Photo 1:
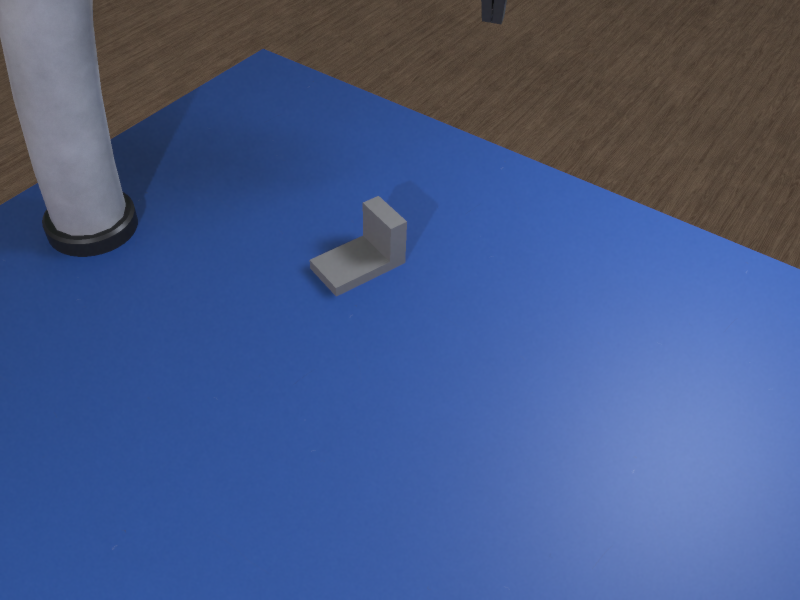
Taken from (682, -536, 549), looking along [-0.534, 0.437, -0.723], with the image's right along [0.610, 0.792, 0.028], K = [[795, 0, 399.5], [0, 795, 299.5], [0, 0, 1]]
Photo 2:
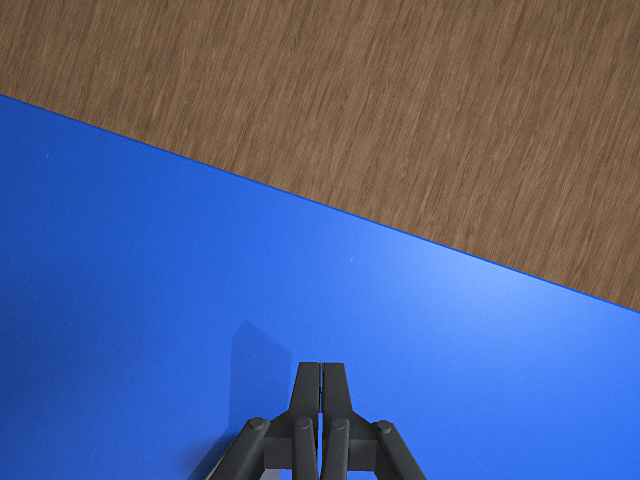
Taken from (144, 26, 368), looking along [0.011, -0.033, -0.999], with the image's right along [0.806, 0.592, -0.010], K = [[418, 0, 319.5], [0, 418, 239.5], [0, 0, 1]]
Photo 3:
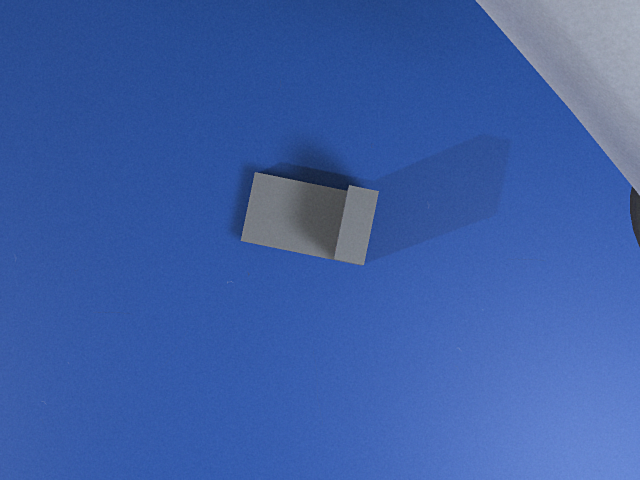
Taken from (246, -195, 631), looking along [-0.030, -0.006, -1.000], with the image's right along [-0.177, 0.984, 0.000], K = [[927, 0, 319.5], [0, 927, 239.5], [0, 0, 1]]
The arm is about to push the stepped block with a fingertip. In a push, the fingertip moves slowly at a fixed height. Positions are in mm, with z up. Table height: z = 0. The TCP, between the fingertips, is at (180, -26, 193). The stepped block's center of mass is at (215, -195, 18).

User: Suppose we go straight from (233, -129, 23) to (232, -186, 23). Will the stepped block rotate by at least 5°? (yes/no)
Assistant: yes
